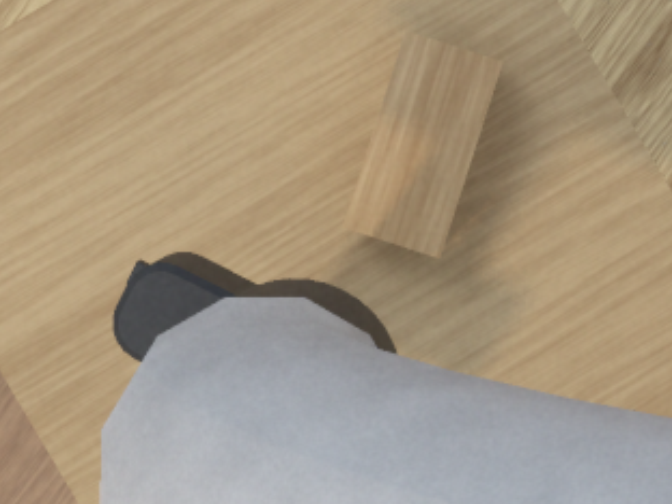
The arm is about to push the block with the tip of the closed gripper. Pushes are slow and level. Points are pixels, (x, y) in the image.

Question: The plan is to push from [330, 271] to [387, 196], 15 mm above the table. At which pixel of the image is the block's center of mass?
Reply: [423, 143]

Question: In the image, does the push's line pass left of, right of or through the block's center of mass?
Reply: Through it

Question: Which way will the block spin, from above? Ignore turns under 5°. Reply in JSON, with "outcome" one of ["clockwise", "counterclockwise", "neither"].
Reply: {"outcome": "neither"}
